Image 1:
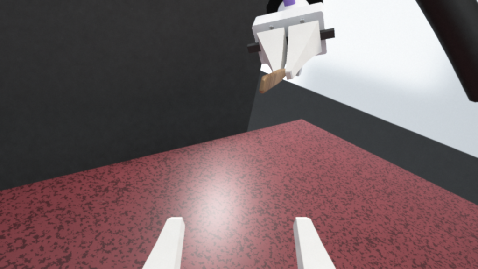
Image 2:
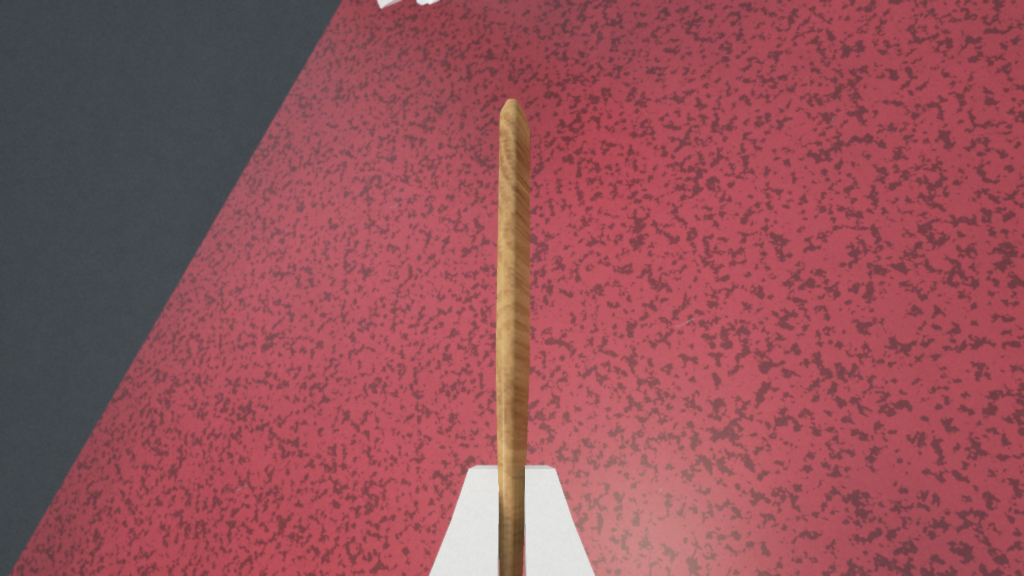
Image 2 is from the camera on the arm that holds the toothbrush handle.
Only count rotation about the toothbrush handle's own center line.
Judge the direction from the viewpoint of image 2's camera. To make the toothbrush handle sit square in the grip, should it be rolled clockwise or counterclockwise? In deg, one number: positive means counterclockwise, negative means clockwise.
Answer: -20

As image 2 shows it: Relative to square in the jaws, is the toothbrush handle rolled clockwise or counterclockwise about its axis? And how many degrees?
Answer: counterclockwise, 20 degrees

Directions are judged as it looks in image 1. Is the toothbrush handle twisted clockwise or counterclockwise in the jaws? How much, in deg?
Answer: clockwise, 20 degrees

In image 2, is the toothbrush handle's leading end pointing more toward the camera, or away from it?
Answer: away
